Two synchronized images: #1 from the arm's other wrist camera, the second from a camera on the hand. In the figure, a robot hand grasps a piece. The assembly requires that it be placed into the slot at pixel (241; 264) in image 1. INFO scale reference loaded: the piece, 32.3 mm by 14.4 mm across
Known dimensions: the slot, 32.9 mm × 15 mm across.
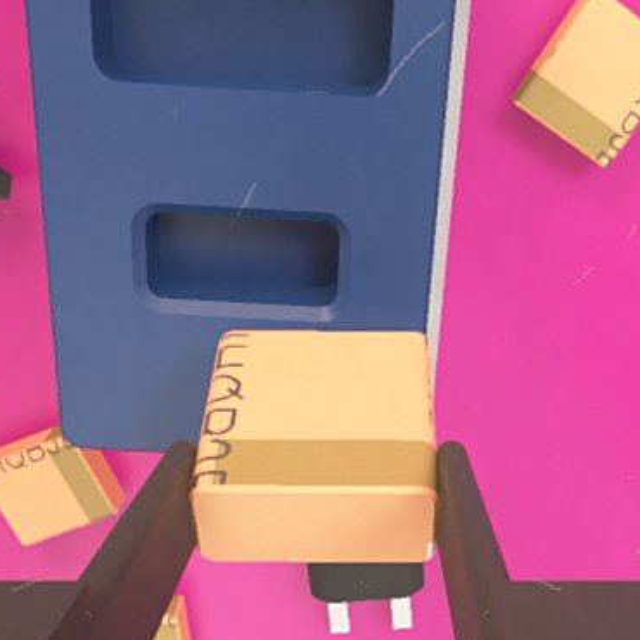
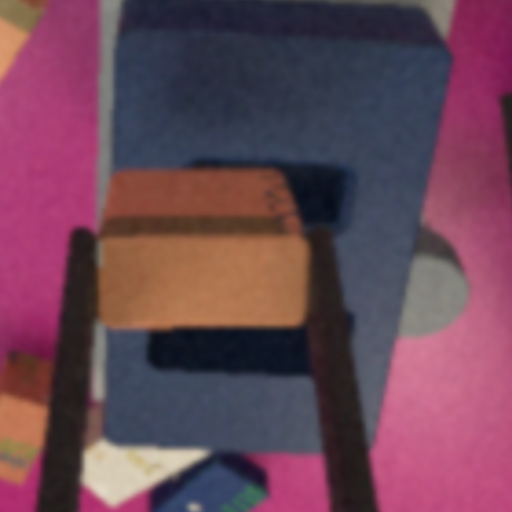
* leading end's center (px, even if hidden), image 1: [325, 366]
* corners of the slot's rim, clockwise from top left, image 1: [141, 213], [340, 225], [336, 311], [145, 301]
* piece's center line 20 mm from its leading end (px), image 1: [319, 452]
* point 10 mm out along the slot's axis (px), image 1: [234, 280]
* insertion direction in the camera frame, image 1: [0.00, -0.44, 0.90]
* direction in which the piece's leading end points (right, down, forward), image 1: [0.01, -0.67, 0.74]
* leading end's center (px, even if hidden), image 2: [196, 206]
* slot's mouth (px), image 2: [266, 198]
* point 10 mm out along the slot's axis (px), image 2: [270, 227]
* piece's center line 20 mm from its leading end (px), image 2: [199, 246]
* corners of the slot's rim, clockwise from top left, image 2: [189, 163], [350, 171], [340, 231], [185, 224]
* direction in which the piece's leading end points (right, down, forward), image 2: [-0.01, -0.19, 0.98]
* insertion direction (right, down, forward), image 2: [0.00, -0.46, 0.89]
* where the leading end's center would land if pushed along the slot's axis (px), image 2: [195, 152]
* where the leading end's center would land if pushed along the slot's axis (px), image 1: [329, 327]
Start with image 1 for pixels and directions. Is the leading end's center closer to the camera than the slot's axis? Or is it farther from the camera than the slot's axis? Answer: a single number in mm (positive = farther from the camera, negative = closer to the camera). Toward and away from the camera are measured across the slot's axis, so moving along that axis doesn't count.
7.0
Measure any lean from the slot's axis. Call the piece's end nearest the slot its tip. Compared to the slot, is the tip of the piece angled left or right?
Left.
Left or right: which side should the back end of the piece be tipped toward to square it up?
Left
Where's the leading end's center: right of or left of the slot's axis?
right
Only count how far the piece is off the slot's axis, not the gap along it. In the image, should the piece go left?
Yes
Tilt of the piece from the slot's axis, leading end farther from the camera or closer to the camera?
closer
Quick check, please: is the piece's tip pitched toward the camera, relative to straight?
Yes
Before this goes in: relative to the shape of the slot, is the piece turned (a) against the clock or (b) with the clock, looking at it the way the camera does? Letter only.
a
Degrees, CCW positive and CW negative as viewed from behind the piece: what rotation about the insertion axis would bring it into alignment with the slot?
-3°
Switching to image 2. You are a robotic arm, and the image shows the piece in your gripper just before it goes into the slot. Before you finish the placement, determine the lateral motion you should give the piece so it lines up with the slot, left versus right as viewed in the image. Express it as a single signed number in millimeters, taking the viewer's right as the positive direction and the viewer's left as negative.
+13.7 mm
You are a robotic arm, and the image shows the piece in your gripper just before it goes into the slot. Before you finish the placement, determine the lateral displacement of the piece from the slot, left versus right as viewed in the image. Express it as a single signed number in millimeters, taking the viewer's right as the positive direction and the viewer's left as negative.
-13.7 mm
